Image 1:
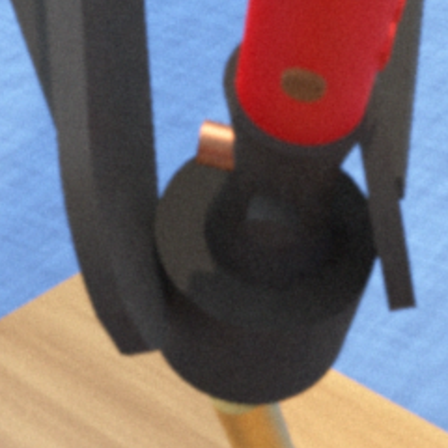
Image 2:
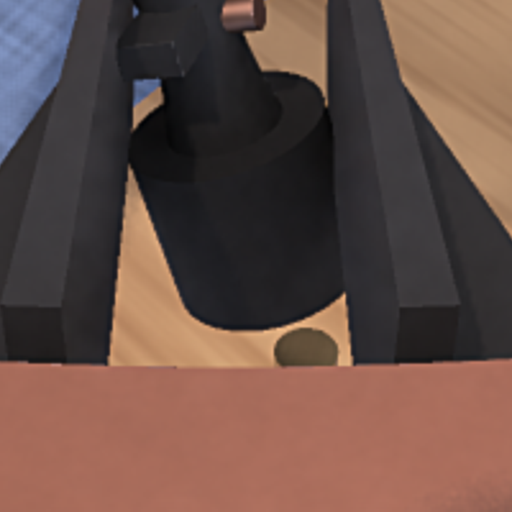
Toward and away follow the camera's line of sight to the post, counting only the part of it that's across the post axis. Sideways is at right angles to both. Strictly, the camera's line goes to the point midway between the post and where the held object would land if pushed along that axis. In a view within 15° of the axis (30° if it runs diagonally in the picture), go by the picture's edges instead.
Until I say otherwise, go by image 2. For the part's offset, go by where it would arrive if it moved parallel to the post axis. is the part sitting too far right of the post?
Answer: no
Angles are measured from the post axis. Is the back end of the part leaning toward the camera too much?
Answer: No
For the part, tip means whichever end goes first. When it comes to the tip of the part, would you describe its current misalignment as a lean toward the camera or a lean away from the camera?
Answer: Toward
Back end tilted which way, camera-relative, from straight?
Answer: Away from the camera.
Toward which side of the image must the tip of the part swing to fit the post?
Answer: Left
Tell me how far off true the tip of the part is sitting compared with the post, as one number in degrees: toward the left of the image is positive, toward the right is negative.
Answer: -15.7°
